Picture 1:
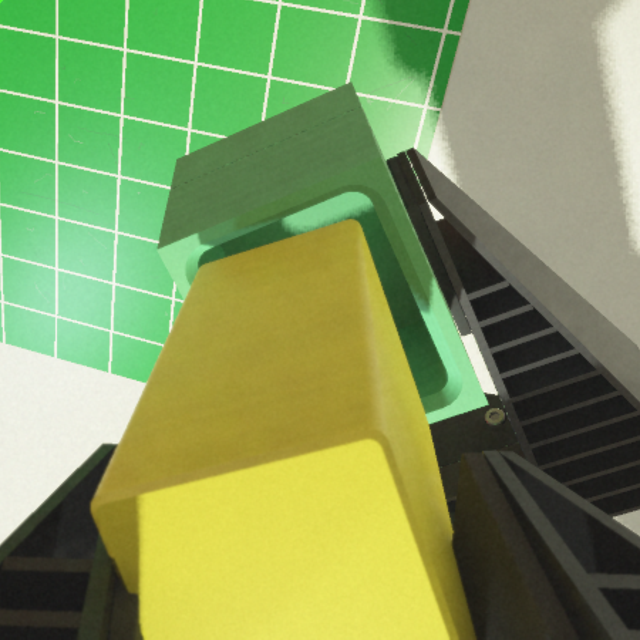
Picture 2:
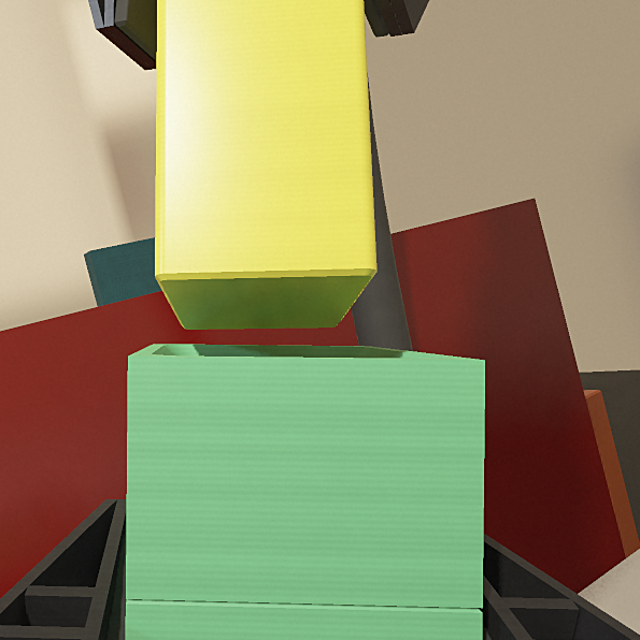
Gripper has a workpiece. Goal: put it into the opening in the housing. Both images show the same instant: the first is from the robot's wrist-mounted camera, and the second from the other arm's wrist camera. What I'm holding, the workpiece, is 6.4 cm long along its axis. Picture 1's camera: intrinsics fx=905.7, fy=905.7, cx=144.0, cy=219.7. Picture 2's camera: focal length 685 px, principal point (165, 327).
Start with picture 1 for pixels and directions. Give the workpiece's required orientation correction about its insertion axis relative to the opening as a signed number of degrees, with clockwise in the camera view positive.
-5°
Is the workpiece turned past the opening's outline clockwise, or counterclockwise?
clockwise
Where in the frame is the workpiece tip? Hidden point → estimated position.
(312, 347)
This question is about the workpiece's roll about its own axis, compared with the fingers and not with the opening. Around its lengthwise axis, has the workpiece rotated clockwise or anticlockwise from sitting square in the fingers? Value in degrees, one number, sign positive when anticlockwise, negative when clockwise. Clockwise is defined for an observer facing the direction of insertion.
21
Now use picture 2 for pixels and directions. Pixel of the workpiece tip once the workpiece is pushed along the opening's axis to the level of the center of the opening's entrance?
(260, 349)
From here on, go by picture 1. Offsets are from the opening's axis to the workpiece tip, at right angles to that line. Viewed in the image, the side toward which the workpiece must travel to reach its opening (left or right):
Right
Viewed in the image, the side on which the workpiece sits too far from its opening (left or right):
Left
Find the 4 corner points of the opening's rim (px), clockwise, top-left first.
(190, 261), (365, 189), (456, 393), (290, 449)
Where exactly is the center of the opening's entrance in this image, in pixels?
(325, 328)
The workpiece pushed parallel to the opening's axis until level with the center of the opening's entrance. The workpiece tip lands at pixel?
(310, 328)
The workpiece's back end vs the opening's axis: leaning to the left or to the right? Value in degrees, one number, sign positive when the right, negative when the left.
-3
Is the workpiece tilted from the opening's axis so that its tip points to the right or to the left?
Right
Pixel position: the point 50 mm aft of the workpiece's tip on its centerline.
(303, 548)
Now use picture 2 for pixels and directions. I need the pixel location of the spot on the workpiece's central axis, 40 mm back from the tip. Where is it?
(256, 35)
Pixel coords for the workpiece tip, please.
(261, 307)
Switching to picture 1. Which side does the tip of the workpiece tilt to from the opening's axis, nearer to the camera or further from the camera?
Further
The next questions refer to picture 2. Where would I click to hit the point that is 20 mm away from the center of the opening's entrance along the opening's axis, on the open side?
(278, 198)
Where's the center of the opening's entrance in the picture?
(277, 349)
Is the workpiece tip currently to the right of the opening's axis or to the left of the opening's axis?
Left
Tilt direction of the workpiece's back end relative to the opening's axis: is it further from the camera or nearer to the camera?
Further
